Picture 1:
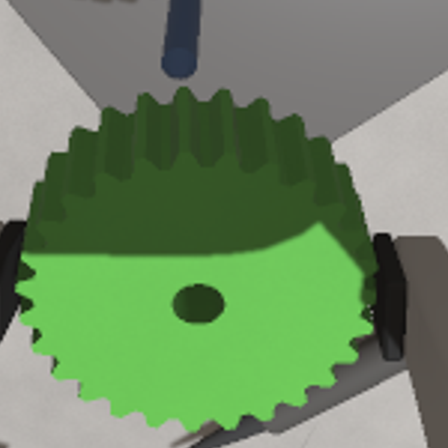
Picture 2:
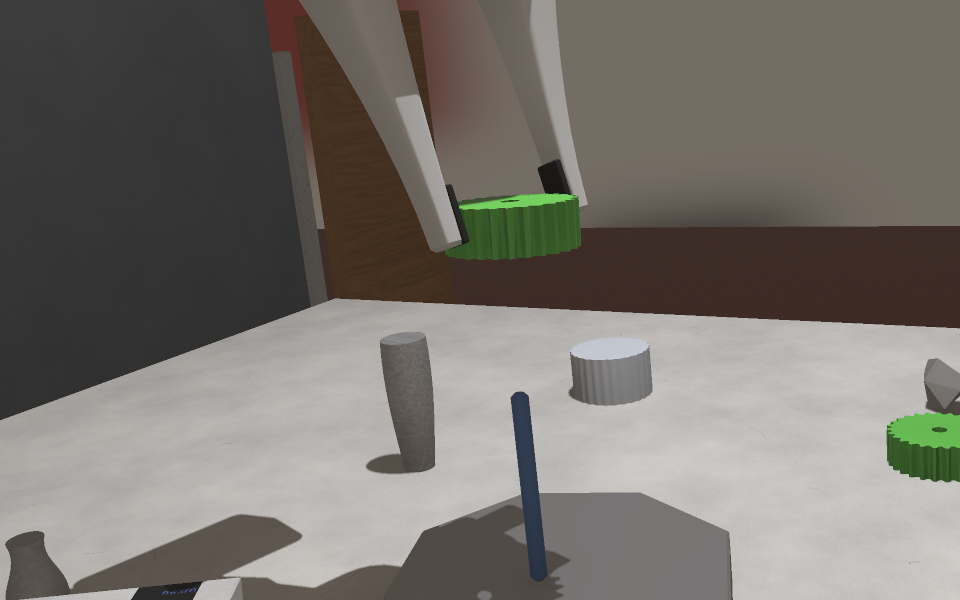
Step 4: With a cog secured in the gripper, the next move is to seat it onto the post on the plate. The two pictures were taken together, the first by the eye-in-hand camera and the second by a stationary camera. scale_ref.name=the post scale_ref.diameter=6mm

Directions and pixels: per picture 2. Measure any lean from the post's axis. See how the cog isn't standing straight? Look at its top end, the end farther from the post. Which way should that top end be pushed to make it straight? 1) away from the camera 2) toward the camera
2
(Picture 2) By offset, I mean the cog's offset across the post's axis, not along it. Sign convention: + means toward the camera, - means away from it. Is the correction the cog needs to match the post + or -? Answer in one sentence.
The correction is +.
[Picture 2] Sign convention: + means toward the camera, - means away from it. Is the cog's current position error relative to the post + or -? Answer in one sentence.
The error is -.
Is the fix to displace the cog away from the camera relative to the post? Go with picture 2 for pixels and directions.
No
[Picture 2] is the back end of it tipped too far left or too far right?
right
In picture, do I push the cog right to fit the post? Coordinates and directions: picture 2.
No
